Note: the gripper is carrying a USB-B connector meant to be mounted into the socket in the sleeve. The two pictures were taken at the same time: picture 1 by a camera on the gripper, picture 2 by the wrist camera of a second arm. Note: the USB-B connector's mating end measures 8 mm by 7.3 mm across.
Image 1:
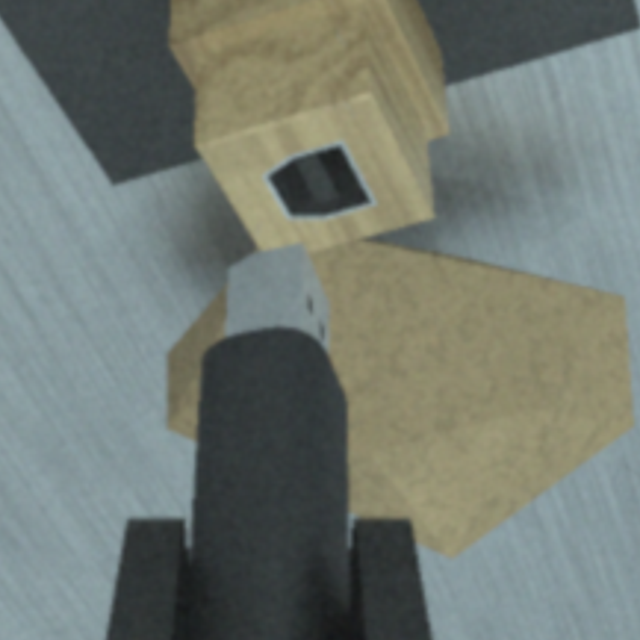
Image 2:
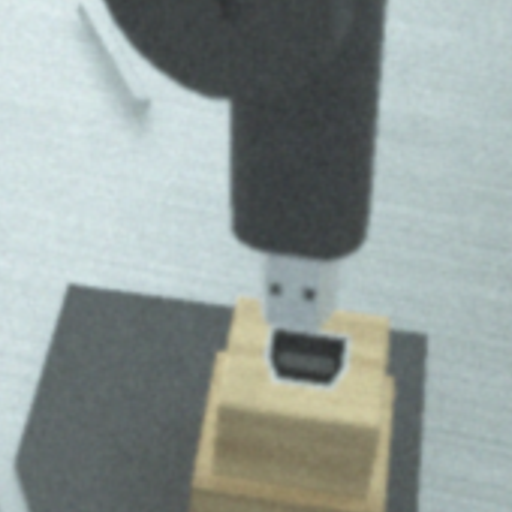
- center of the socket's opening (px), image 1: (317,185)
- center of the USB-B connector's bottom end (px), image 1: (277,278)
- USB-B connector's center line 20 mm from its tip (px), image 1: (273,453)
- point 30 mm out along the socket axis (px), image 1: (328,443)
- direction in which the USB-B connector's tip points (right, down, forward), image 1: [0.02, -0.67, 0.74]
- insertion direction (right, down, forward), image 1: [-0.01, -0.71, 0.70]
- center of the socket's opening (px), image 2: (306,357)
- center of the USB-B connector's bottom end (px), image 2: (297,305)
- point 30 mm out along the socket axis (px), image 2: (335,158)
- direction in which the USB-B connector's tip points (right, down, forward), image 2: [0.06, 0.73, 0.68]
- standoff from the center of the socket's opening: 0.0120 m
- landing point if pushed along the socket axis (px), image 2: (287,378)
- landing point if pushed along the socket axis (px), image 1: (275,183)

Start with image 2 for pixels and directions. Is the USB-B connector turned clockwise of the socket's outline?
Yes.

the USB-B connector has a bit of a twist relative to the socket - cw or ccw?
cw

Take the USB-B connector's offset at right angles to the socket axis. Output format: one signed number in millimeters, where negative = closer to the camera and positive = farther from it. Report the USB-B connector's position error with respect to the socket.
-3.6

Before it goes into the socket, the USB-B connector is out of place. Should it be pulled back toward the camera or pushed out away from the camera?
Pushed out

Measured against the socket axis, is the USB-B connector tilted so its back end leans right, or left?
left

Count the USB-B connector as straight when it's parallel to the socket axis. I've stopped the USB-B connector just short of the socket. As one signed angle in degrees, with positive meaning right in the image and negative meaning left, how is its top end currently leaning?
-4°
